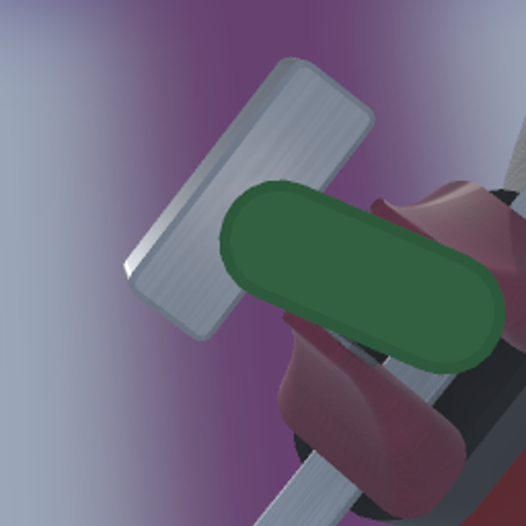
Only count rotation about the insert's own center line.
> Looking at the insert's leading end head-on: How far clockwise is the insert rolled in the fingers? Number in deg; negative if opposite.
-16
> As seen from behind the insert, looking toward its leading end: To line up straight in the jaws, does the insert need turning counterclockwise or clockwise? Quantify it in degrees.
16° counterclockwise
